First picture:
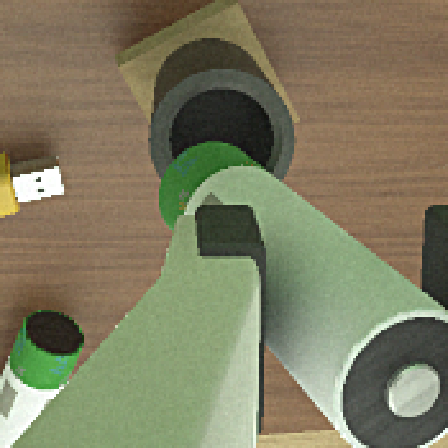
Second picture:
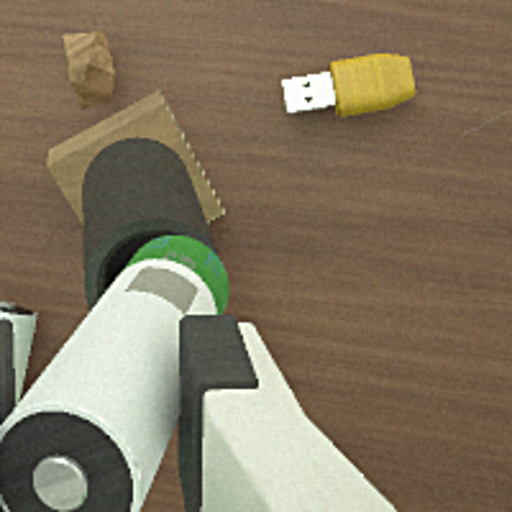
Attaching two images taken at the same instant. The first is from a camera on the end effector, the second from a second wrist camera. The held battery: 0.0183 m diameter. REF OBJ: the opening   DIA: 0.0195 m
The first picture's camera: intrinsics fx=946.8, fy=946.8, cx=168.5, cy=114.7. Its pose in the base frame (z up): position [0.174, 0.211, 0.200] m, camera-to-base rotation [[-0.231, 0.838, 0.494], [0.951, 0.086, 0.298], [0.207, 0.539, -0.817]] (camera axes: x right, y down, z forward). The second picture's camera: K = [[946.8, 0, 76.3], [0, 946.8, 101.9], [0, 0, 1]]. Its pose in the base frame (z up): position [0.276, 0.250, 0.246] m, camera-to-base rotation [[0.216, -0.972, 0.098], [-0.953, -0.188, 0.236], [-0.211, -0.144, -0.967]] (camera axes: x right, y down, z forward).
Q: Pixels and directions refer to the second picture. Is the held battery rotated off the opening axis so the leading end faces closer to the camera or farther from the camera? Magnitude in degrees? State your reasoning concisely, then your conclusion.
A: Leading end at [178, 284]
50 mm back along its center line: [99, 417]
If it were straight, that would be at [220, 455]
The difference has a component of 48.8 px closer to the camera
At about 6.96 px/mm, that's 48.8 / 6.96 = 7.0 mm
Its tail end leans asin(7.0 / 50) = 8° that way, so its leading end points farther from the camera
Answer: Farther, 8°
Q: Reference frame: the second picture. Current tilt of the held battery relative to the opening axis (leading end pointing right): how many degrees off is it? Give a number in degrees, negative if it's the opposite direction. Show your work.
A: Leading end at [178, 284]
50 mm back along its center line: [99, 417]
If it were straight, that would be at [220, 455]
The difference has a component of 110.0 px left
At about 7.87 px/mm, that's 110.0 / 7.87 = 14.0 mm
Its tail end leans asin(14.0 / 50) = 16° that way, so its leading end points right
Answer: 16
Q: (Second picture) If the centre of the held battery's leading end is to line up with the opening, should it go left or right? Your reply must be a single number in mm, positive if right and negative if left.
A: -4.3
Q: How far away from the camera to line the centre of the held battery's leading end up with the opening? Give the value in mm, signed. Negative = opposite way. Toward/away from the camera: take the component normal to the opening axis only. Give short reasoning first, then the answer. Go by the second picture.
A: The second picture: leading end at [178, 284], opening at [154, 284]
The first picture: leading end at [208, 192], opening at [222, 141]
Let g be the gap along the axis, d the offset away from the second picture's camera, and s the offset to the right in the second picture
s ≈ 4.3 mm
In the second picture it looks 0.7 mm out along the axis: 0.43 g + 0.9 d - 0.02 s = 0.7
In the first picture it looks 7.9 mm out along the axis: 0.22 g - 0.97 d - 0.06 s = 7.9
Solving: g = 13.2 mm, d = -5.4 mm
Answer: 5.4
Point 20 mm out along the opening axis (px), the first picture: [228, 166]
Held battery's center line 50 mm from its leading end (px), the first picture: [345, 324]
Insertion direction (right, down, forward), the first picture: [0.00, -0.18, 0.98]
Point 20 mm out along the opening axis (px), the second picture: [164, 334]
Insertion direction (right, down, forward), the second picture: [0.00, -0.25, 0.97]
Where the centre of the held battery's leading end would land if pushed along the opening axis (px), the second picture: [170, 254]
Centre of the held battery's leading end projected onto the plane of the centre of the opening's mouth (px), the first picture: [205, 173]
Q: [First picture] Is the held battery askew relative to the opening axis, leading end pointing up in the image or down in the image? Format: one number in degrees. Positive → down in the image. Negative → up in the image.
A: -5
